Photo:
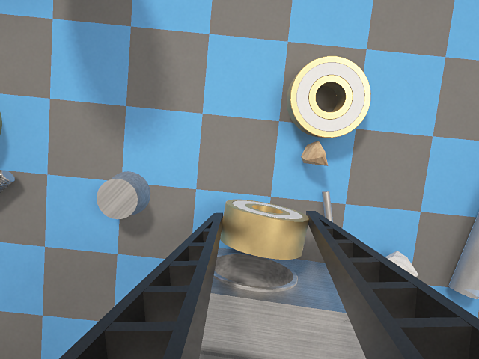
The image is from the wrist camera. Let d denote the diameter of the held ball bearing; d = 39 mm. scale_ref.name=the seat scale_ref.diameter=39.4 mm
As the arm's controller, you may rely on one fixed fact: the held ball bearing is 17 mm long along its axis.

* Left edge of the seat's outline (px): (211, 261)
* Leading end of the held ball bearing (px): (260, 244)
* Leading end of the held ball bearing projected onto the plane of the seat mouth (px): (256, 270)
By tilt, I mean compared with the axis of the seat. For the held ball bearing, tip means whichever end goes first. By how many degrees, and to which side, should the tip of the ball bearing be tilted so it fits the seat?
2° to the right
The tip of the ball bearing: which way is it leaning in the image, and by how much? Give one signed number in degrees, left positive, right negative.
2°
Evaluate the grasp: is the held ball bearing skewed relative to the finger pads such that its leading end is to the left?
Yes
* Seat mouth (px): (252, 268)
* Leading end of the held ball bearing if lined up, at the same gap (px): (256, 243)
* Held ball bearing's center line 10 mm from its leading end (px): (264, 223)
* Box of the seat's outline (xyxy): [210, 254, 293, 286]
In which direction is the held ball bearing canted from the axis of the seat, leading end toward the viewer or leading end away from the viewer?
Toward
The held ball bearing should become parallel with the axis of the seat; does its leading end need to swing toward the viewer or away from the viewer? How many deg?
2 deg away
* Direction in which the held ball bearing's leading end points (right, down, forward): [-0.18, 0.98, 0.10]
